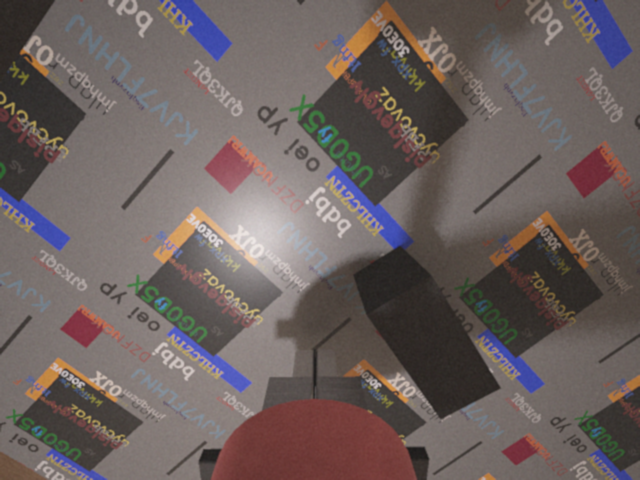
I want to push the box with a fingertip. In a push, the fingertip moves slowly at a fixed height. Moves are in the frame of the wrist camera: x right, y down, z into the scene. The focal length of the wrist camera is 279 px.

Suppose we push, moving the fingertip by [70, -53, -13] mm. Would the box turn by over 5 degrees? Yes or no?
Yes
